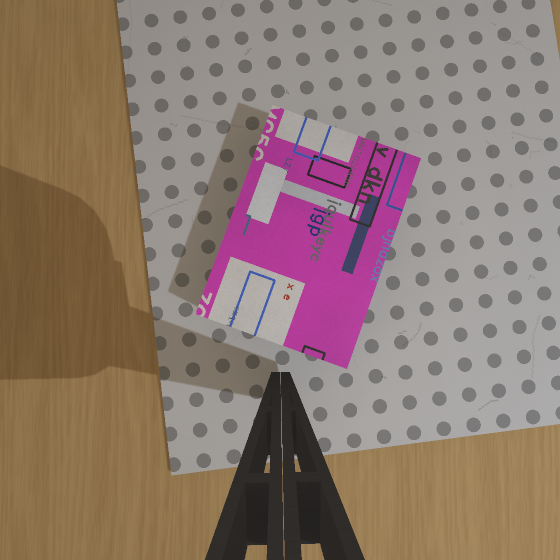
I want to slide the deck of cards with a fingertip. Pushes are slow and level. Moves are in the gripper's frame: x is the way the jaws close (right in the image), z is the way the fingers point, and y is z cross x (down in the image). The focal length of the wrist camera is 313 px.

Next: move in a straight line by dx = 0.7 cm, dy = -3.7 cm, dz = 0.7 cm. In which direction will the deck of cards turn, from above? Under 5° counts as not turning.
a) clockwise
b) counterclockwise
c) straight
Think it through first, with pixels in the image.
The push goes from [280, 388] to [295, 302].
In the image, it goes mostly up.
The center of mass is at [307, 239].
The push's line passes through the center of mass.
Pushing up, through the center of mass, slides it with almost no turn.
Answer: c
